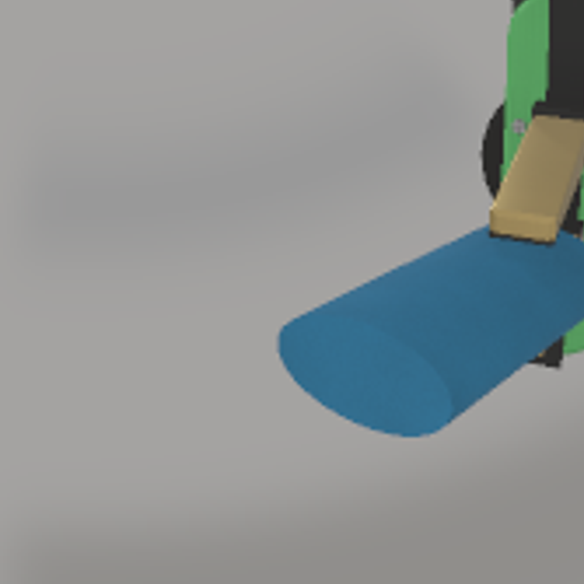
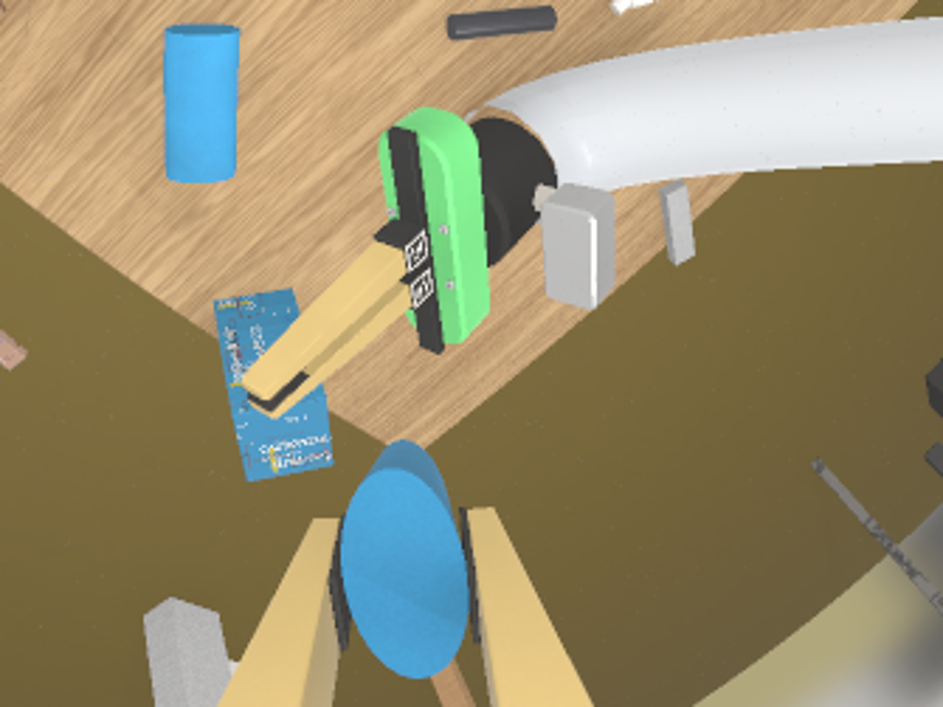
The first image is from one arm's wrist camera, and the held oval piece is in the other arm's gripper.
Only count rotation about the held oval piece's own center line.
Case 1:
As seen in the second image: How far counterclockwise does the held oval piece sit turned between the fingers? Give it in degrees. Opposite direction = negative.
4.1
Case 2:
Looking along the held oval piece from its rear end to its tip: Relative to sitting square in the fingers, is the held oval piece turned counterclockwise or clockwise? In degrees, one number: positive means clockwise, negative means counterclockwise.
-4.1
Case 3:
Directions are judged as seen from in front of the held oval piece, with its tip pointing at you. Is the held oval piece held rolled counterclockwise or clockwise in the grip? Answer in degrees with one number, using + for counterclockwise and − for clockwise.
-4.1
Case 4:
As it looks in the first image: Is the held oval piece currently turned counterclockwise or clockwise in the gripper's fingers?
clockwise
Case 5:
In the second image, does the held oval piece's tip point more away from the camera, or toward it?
away
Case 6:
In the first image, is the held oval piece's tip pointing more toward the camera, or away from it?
toward
